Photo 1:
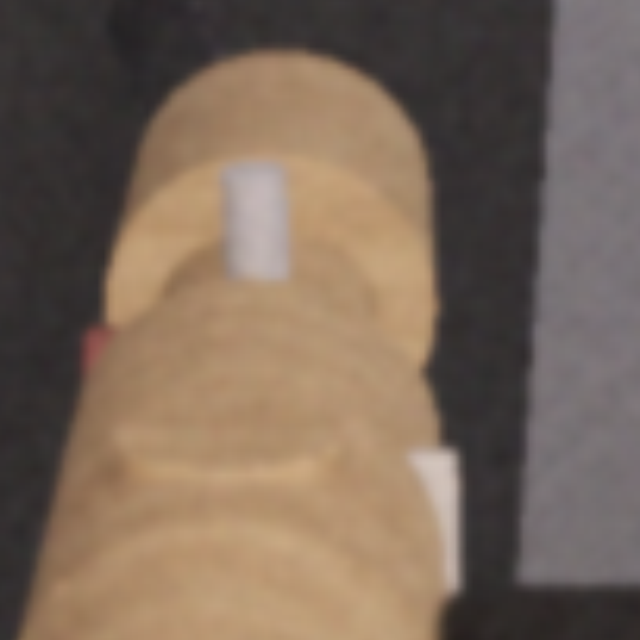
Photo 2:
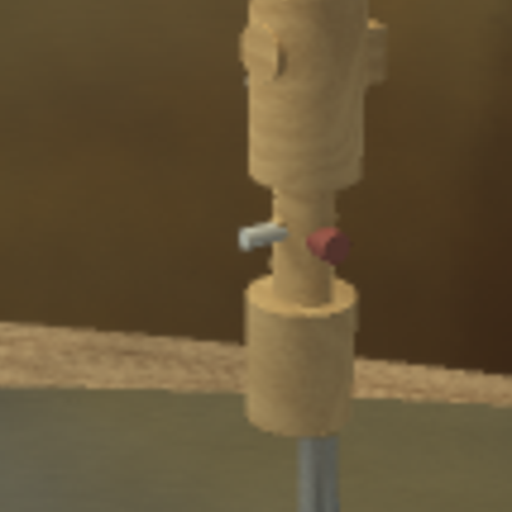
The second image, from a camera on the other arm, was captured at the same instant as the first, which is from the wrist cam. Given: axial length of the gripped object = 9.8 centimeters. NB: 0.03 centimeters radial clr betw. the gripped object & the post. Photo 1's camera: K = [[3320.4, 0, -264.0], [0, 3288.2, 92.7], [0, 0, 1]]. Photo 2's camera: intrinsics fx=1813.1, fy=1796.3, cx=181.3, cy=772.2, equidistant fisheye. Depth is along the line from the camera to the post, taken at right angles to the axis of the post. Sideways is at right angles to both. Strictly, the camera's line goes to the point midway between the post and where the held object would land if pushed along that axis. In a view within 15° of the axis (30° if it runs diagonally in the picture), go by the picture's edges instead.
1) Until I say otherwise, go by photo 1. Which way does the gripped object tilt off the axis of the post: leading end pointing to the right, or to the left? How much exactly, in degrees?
Right, 9°
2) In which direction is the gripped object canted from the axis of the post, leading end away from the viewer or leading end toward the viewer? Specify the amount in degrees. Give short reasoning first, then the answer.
Leading end at (280, 189)
50 mm back along its center line: (248, 520)
If it were straight, that would be at (481, 607)
The difference has a component of 156.2 px toward the viewer
At about 20.18 px/mm, that's 156.2 / 20.18 = 7.7 mm
Its back end leans asin(7.7 / 50) = 9° that way, so its leading end points away from the viewer
Final answer: Away, 9°
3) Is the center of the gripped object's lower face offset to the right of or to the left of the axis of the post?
Right
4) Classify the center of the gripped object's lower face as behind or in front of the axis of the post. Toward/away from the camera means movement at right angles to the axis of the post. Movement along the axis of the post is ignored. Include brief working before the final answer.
Photo 1: leading end at (280, 189), post at (235, 207)
Photo 2: leading end at (298, 413), post at (317, 433)
Let g be the gap along the axis, d the offset away from photo 1's camera, and s the offset to the right in photo 1
s ≈ 2.8 mm
In photo 1 it looks 0.1 mm out along the axis: 0.4 g + 0.91 d - 0.02 s = 0.1
In photo 2 it looks 3.2 mm out along the axis: 0.96 g + 0.24 d + 0.16 s = 3.2
Solving: g = 3.2 mm, d = -1.2 mm
Final answer: In front
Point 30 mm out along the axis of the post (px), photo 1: (332, 427)
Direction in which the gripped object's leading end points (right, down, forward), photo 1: [0.18, -0.26, 0.95]
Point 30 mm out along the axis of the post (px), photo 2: (315, 249)
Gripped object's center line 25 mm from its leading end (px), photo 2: (302, 270)
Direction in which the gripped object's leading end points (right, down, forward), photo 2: [0.01, 0.77, 0.64]
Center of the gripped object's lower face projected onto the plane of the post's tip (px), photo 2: (298, 432)
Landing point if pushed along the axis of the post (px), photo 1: (271, 169)
